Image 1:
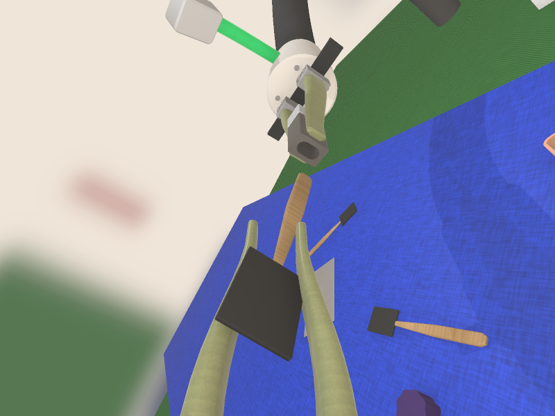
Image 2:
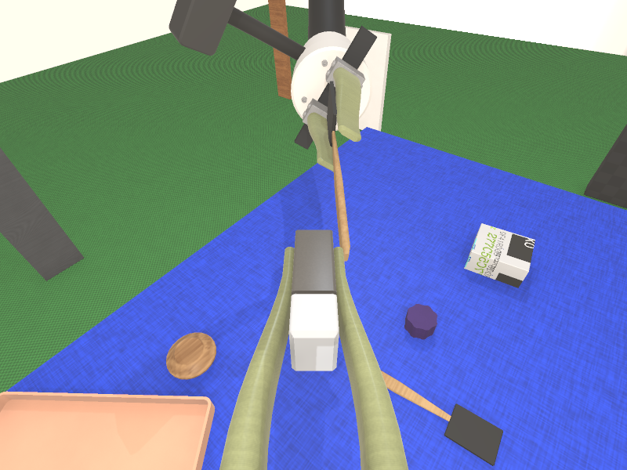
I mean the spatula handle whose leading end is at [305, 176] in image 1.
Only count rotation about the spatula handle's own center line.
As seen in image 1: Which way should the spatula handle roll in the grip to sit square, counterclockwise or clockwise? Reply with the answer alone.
Counterclockwise
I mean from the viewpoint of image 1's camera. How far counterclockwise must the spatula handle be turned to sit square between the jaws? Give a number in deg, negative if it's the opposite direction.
29
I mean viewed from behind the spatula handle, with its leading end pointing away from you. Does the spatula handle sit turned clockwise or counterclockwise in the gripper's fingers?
Clockwise
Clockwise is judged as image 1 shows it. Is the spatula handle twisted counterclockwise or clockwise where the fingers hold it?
Clockwise
